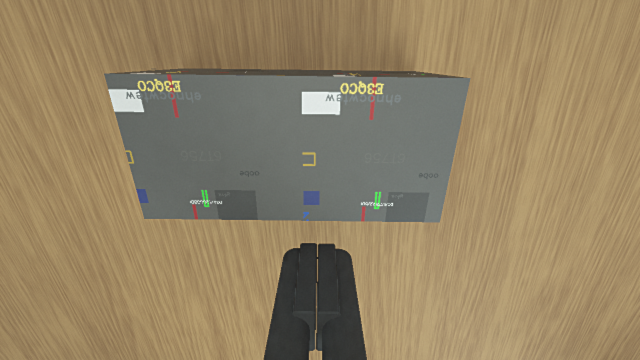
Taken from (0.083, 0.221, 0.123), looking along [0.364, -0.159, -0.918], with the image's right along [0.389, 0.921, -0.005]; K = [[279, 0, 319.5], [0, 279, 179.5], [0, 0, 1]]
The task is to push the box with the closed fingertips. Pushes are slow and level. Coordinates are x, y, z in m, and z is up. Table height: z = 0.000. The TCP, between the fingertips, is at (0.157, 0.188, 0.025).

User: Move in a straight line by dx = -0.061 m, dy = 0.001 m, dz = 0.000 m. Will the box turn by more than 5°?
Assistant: Yes.

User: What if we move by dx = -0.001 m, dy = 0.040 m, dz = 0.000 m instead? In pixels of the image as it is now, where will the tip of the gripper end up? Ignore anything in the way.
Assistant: (404, 227)

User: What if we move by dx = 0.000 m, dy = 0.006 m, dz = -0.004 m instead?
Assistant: (329, 250)

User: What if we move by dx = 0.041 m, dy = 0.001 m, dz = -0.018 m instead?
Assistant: (348, 293)

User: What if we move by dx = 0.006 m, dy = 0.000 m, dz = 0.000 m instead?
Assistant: (322, 269)

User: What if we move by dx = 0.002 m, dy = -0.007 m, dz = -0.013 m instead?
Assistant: (305, 249)
